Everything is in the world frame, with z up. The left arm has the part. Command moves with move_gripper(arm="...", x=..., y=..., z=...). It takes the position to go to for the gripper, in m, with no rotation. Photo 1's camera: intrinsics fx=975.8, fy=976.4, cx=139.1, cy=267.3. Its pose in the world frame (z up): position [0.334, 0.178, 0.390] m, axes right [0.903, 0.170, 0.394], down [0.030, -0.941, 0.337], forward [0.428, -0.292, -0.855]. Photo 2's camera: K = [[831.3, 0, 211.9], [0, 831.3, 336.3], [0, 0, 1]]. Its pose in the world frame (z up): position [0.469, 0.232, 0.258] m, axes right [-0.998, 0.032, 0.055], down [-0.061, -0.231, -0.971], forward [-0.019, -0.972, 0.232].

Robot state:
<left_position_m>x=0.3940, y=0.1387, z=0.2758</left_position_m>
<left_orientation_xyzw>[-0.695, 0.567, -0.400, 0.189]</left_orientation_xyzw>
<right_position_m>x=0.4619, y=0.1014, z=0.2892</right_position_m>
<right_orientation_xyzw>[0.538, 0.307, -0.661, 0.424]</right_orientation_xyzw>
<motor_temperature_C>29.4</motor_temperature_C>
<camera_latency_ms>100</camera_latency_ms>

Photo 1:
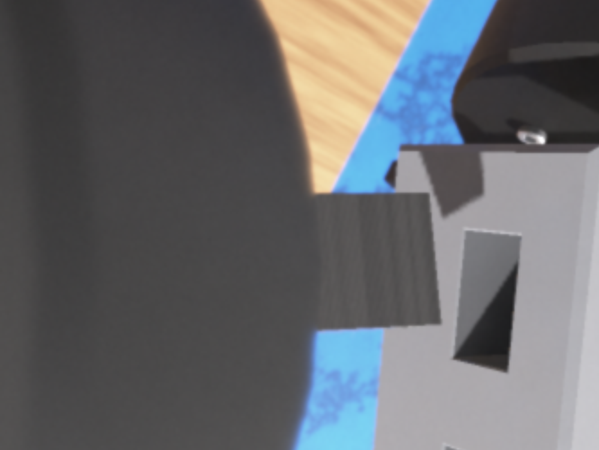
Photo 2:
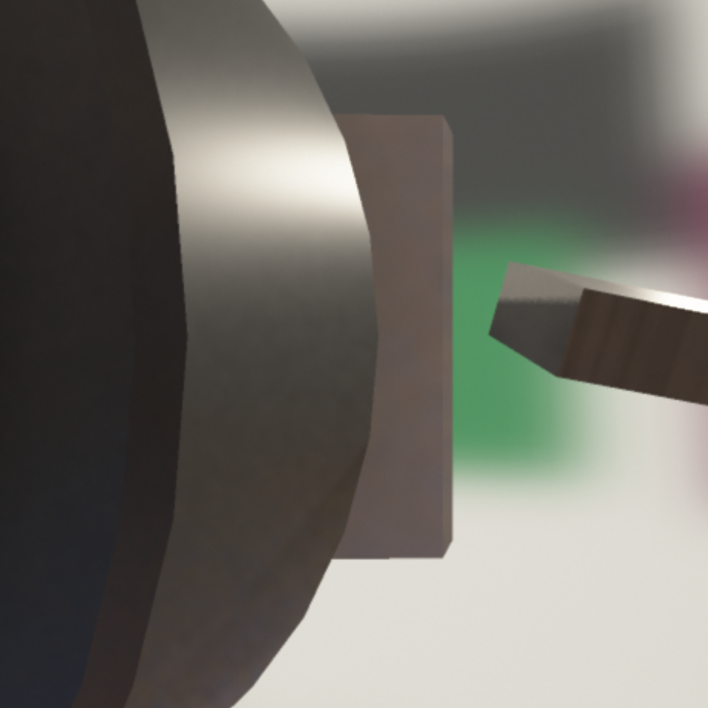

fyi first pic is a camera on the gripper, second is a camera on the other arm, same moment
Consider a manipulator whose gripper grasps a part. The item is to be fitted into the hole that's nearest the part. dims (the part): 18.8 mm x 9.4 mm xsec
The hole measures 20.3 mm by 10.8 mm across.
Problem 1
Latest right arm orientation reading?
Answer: [0.538, 0.307, -0.661, 0.424]
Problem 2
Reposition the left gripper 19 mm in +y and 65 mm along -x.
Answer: move_gripper(arm="left", x=0.3290, y=0.1577, z=0.2758)
